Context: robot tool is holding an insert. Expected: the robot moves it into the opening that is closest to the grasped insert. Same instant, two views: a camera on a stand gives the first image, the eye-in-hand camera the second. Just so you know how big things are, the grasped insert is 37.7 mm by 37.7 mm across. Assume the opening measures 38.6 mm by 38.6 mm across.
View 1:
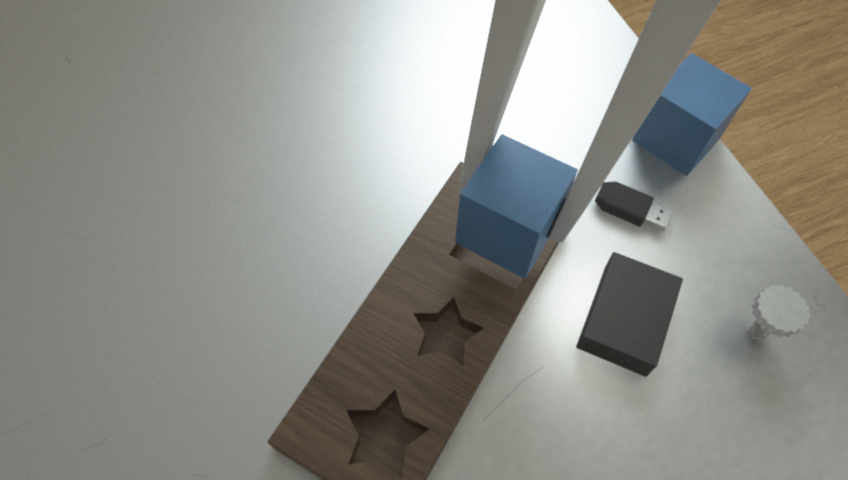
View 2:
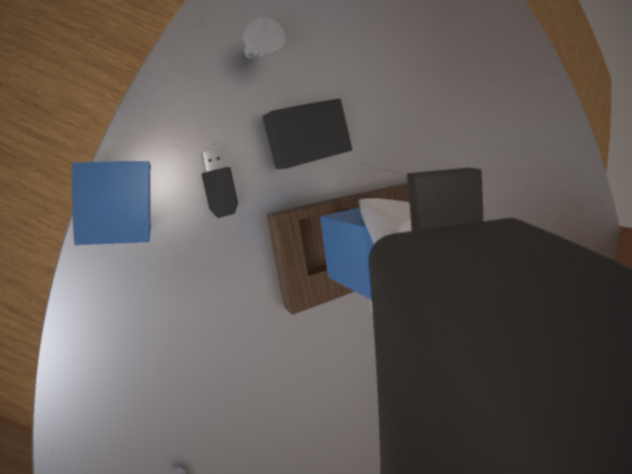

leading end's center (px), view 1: (507, 231)
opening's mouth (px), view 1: (499, 243)
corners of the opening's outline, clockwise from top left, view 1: (484, 199), (549, 231), (516, 289), (448, 254)
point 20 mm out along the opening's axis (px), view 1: (504, 223)
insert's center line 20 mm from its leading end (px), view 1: (513, 209)
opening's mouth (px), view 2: (329, 241)
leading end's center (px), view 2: (350, 240)
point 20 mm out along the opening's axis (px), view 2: (345, 247)
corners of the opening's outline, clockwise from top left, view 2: (298, 219), (349, 207), (355, 260), (308, 276)
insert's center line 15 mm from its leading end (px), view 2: (364, 244)
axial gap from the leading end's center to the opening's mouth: 21 mm
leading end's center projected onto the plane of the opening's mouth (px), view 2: (333, 234)
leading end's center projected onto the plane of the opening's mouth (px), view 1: (503, 251)
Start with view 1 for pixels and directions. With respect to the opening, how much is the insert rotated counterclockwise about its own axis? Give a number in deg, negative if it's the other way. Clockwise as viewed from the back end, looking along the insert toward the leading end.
-0.5
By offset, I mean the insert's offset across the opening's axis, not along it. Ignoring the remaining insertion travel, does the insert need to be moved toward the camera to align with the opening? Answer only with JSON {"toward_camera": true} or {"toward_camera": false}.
{"toward_camera": false}
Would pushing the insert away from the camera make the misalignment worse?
No
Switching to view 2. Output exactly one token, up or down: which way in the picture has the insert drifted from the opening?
up
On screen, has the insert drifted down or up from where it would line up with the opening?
Up
